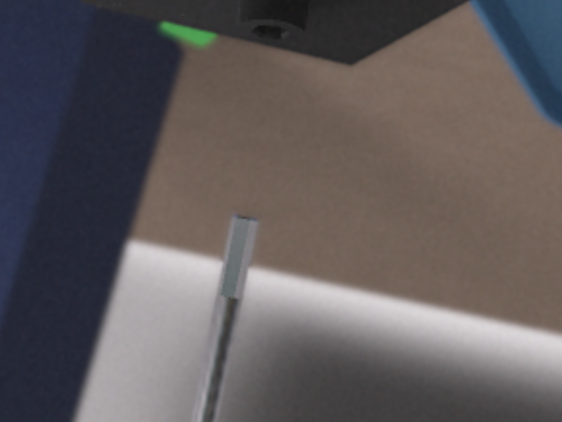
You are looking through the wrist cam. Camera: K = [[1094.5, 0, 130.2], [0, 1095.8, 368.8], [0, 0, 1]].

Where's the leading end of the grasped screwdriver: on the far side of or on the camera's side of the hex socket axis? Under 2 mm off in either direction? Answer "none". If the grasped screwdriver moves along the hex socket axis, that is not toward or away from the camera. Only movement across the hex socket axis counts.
none
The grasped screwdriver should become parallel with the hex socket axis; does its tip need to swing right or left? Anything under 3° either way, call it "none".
left
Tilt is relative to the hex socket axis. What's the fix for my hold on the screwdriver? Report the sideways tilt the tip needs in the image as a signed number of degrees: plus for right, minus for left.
-4°
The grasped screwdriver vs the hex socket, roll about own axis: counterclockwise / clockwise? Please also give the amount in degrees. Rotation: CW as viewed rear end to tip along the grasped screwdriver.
Can't tell exactly from this view: somewhere between 12° clockwise and 21° counterclockwise. A closer look or another angle would help.
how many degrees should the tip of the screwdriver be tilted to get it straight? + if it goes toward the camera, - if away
-13°
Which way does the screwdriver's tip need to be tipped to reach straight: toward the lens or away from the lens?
Away from the lens, by 13°.
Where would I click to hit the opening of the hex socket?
(270, 32)
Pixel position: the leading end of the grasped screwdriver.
(245, 216)
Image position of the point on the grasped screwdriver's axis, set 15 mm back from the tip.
(221, 334)
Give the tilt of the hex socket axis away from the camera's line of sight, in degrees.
70
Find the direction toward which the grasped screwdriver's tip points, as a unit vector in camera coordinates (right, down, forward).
[0.18, -0.96, -0.20]
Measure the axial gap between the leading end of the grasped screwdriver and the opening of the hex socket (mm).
23
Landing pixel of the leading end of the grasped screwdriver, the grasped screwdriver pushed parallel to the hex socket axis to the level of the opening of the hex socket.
(269, 32)
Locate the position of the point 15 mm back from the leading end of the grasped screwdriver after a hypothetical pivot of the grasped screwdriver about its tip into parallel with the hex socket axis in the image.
(229, 336)
